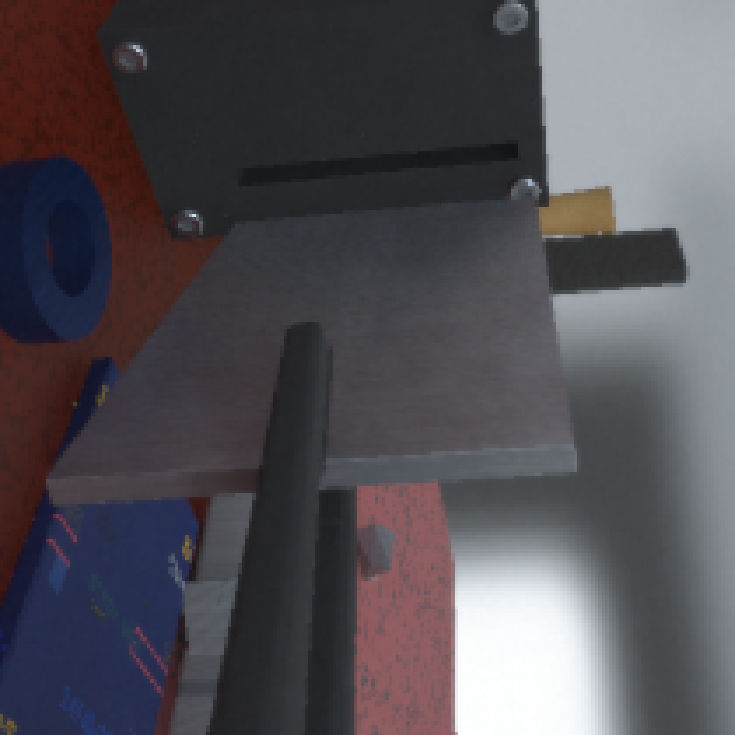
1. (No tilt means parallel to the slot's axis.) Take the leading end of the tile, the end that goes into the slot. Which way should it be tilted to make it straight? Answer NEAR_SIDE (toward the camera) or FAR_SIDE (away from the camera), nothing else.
NEAR_SIDE
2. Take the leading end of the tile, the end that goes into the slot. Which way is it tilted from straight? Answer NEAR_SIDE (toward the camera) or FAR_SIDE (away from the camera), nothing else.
FAR_SIDE
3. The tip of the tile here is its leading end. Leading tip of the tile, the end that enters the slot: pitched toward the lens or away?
Away
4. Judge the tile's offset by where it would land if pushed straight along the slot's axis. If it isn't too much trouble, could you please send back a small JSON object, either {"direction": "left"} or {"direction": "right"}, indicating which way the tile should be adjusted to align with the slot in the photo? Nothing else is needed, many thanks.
{"direction": "left"}
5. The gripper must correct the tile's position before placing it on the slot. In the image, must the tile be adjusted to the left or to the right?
To the left
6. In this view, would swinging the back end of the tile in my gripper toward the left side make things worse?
Yes
